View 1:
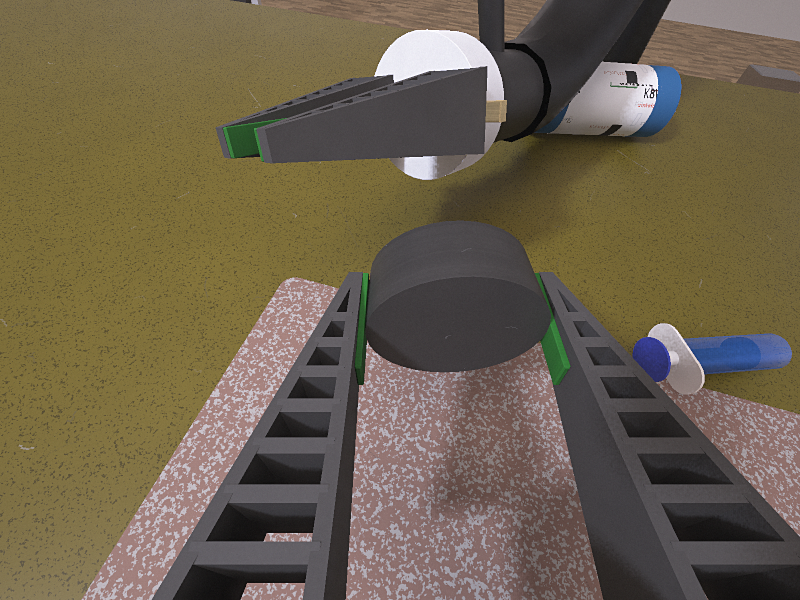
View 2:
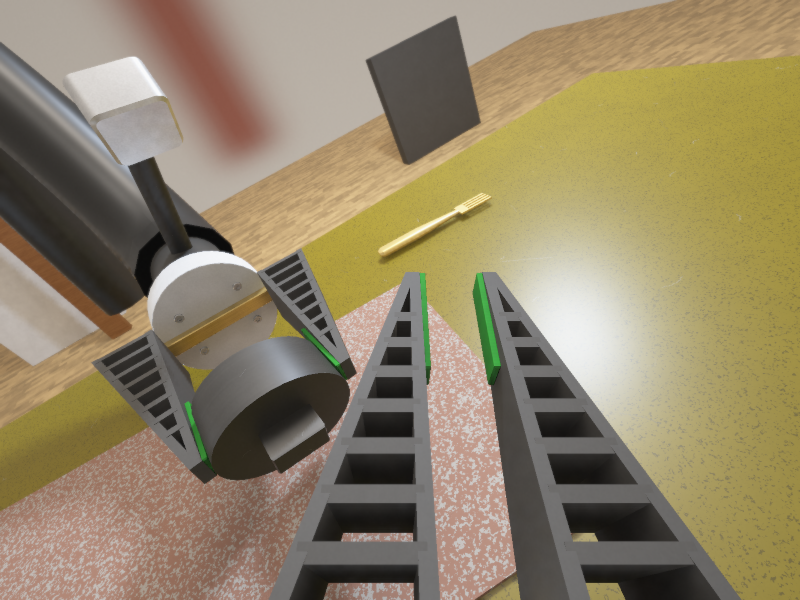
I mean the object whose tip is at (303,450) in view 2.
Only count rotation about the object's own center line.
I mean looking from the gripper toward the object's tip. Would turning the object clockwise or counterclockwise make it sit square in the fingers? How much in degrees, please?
7 deg clockwise
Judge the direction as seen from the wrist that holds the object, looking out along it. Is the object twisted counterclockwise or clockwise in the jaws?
counterclockwise
